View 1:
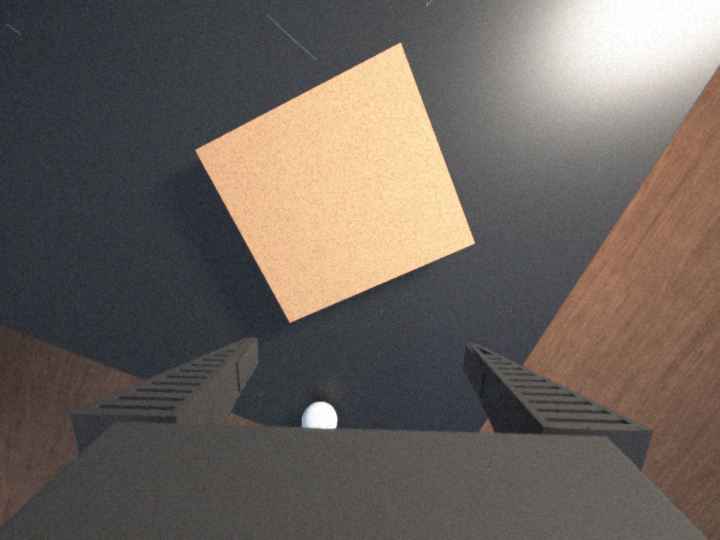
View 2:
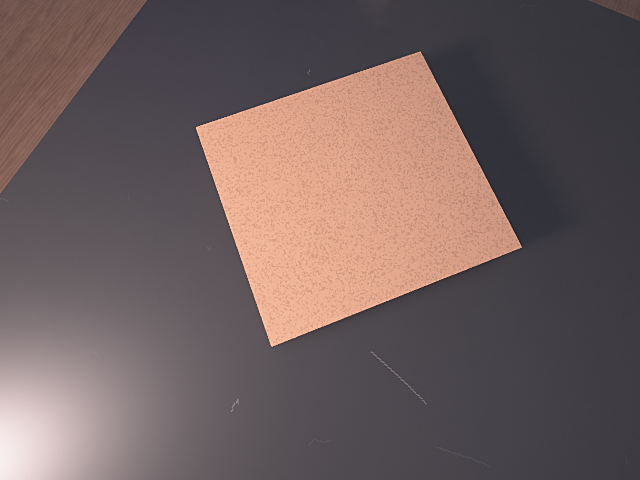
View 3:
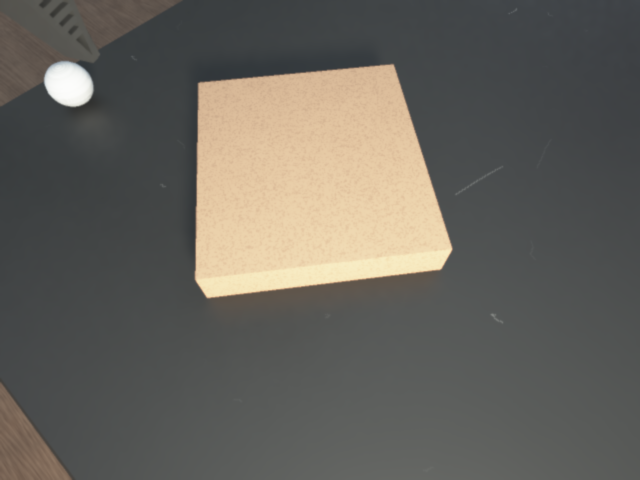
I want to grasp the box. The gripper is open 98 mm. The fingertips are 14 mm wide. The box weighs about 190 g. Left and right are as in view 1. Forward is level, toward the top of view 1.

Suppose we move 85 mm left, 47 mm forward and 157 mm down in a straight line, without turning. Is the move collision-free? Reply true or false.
false
